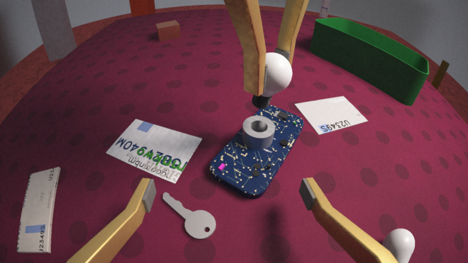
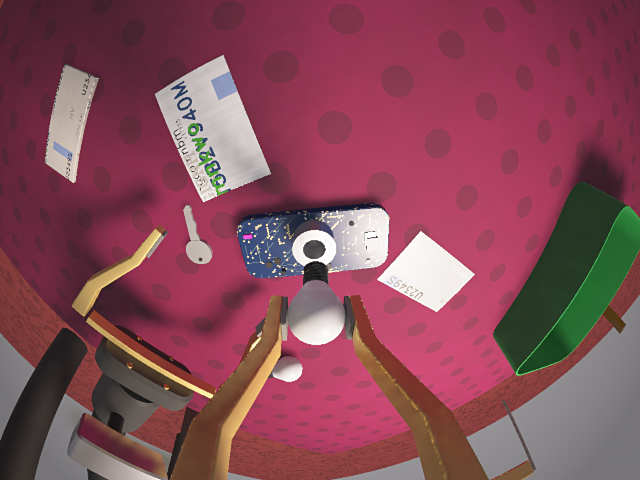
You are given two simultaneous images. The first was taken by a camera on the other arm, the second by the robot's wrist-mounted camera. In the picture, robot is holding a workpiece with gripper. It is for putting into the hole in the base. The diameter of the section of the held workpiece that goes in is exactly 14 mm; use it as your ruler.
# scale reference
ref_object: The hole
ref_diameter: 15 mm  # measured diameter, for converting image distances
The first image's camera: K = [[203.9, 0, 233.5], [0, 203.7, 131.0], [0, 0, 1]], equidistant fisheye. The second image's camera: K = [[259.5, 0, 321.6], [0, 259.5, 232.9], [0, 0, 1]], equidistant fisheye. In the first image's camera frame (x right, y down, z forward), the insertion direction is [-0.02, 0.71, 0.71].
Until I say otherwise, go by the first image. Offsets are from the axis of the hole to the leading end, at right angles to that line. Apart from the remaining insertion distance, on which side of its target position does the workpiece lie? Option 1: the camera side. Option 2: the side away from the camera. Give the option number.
2
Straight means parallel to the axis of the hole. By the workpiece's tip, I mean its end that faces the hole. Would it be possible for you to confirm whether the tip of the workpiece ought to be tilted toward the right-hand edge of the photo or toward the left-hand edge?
It ought to be tilted toward the right-hand edge.
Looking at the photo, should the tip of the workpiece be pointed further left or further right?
It should be pointed further right.
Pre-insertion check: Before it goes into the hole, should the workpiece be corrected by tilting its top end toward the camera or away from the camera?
Its top end should be tilted 8° away from the camera.
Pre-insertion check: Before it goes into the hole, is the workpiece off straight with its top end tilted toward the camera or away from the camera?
Its top end is tilted 8° toward the camera.
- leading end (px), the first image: (259, 102)
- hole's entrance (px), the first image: (259, 126)
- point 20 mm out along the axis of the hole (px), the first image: (261, 108)
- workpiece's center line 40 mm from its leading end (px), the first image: (275, 62)
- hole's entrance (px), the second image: (314, 249)
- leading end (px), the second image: (315, 268)
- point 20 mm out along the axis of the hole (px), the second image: (315, 267)
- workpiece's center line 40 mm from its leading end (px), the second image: (316, 332)
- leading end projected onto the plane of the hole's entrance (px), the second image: (314, 246)
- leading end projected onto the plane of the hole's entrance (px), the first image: (257, 125)
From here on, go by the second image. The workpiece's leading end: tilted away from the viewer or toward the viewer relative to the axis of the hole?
toward
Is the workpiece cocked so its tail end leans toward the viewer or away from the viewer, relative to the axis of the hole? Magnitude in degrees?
away, 13°
